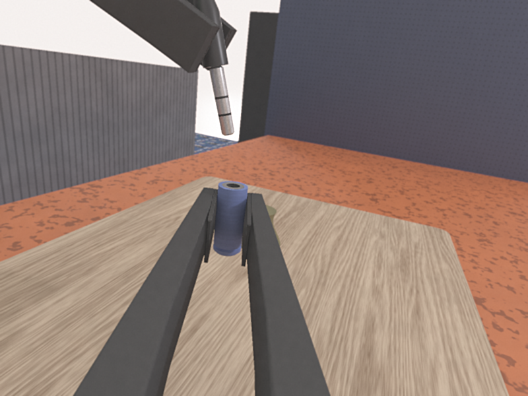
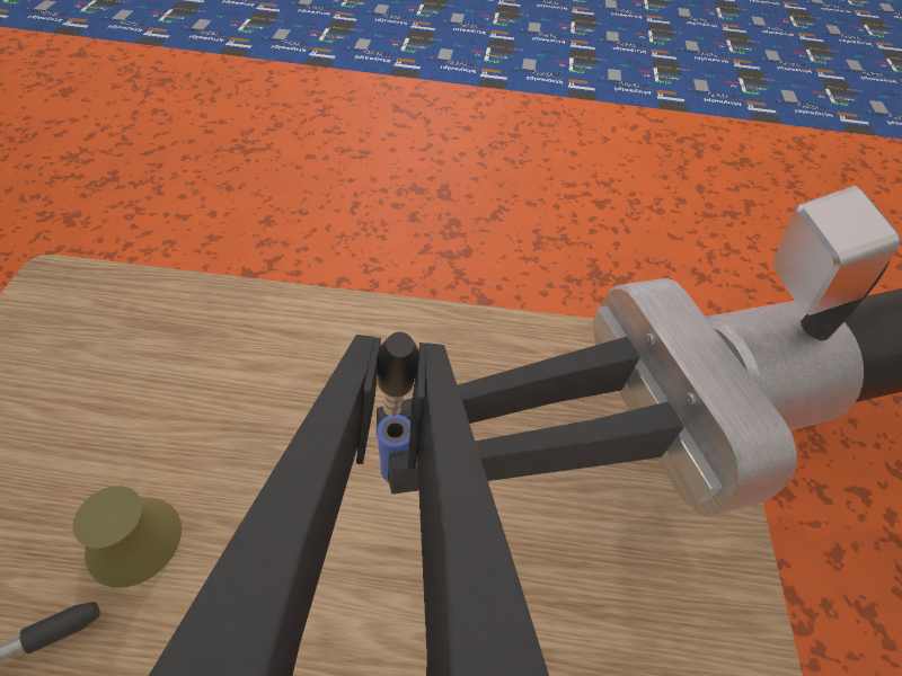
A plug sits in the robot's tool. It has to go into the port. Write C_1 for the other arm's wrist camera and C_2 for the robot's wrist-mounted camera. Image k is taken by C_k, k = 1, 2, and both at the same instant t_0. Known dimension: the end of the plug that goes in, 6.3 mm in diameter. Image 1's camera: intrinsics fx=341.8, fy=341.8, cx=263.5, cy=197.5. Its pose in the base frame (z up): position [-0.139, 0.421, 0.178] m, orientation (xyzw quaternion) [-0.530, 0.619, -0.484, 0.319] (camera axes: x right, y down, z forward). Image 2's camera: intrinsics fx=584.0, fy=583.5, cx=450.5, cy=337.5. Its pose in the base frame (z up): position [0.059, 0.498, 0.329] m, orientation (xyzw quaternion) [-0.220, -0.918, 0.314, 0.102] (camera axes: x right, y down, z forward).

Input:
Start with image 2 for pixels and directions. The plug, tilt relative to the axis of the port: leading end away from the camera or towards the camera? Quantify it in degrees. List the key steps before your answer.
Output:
If it were straight, the plug would be seen about 32° from end-on
It's seen about 17° from end-on
Its back end leans 32 - 17 = 15° towards the camera, so its leading end points away from the camera
=> away, 15 degrees
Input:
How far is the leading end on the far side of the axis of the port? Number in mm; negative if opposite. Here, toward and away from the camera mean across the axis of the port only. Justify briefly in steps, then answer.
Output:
Image 2: leading end at (392, 408), port at (395, 430)
Image 1: leading end at (228, 135), port at (233, 185)
Let g be the gap along the axis, d the offset away from image 2's camera, and s the offset to the right in image 2
s ≈ -0.6 mm
In image 2 it looks 7.8 mm out along the axis: 0.5 g + 0.87 d = 7.8
In image 1 it looks 23.0 mm out along the axis: 0.95 g - 0.06 d - 0.3 s = 23.0
Solving: g = 23.7 mm, d = -4.7 mm
=> -4.7
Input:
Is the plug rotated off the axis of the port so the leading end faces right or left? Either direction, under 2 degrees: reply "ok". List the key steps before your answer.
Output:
Leading end at (392, 408)
50 mm back along its center line: (398, 355)
If it were straight, that would be at (387, 315)
The difference has a component of 9.3 px right
At about 3.57 px/mm, that's 9.3 / 3.57 = 2.6 mm
Its back end leans asin(2.6 / 50) = 3° that way, so its leading end points left
=> left
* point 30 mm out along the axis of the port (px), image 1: (239, 122)
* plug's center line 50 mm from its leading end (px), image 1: (206, 14)
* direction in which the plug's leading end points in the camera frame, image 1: [0.15, 0.93, 0.34]
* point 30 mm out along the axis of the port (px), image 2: (392, 387)
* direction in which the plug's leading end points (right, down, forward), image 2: [-0.13, 0.40, 0.91]
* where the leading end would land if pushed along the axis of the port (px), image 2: (394, 441)
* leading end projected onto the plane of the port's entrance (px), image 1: (224, 183)
